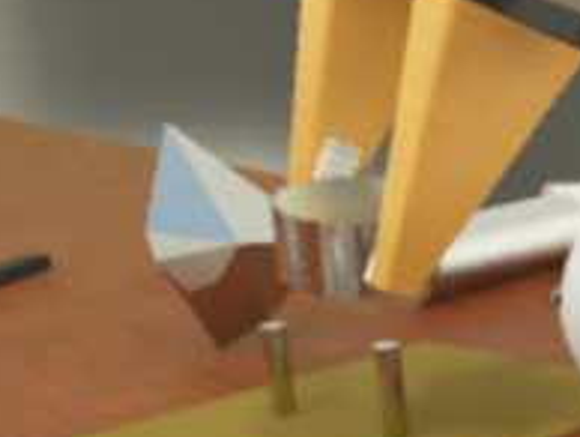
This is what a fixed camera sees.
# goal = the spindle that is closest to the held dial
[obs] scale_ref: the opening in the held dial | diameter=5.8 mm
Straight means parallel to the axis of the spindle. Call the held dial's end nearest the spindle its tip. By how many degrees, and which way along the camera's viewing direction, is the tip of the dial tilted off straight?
9° away from the camera
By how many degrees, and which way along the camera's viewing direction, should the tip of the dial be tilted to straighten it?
9° toward the camera
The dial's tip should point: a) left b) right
b
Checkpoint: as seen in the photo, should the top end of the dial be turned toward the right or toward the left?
left
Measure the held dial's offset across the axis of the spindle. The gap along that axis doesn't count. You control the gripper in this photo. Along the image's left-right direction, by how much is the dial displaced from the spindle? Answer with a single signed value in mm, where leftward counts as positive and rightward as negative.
+3.3 mm
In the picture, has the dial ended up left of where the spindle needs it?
Yes
